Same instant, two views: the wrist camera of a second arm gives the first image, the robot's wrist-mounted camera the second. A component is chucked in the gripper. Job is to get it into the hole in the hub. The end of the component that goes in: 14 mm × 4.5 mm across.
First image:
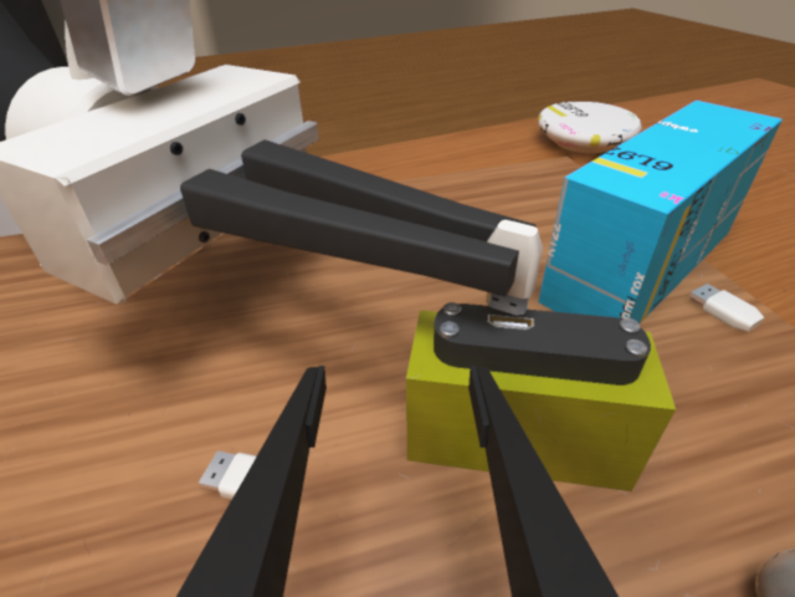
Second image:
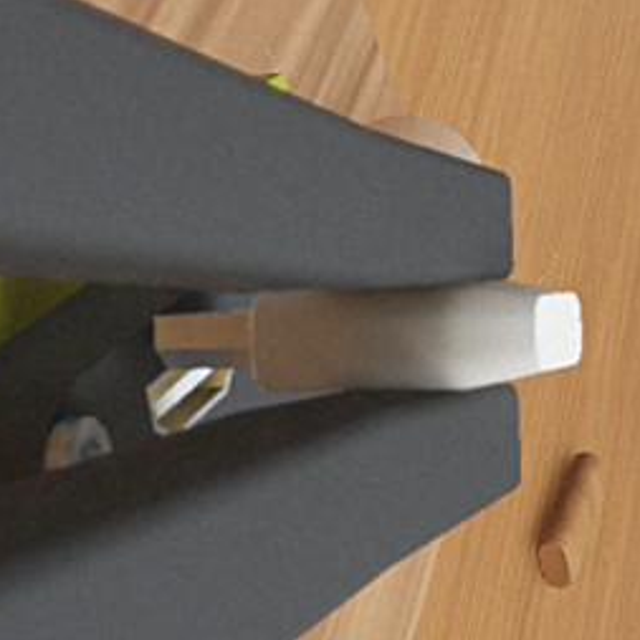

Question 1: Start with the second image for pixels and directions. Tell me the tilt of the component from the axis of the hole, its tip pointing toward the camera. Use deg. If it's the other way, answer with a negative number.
0
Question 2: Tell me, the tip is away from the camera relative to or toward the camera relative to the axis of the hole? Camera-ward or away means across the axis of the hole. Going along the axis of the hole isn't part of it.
Toward
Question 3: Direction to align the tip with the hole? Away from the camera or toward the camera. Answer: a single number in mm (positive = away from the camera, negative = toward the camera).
3.8
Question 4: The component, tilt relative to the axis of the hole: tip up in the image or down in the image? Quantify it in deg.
0°
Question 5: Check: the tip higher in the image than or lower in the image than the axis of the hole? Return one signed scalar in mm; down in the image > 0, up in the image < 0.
-3.8
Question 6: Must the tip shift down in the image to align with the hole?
Yes
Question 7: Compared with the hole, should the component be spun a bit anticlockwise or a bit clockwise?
anticlockwise
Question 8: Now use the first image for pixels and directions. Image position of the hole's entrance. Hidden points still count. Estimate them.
(510, 322)
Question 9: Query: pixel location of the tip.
(505, 307)
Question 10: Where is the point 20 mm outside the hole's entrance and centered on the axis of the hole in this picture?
(518, 275)
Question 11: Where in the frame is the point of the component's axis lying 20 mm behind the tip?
(512, 260)
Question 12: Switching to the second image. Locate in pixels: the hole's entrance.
(194, 384)
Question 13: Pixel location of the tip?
(194, 340)
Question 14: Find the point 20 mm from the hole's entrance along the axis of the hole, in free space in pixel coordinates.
(410, 380)
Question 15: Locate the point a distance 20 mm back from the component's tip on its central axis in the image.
(416, 334)
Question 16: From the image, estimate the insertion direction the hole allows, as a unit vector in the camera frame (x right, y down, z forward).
[-0.96, 0.04, 0.28]
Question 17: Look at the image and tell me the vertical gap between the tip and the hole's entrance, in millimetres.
2.1
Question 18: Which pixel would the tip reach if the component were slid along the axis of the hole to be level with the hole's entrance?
(172, 340)
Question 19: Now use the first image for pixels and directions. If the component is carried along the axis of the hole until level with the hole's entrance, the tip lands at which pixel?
(504, 312)
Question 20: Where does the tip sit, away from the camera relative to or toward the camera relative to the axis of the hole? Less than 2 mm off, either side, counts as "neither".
Away
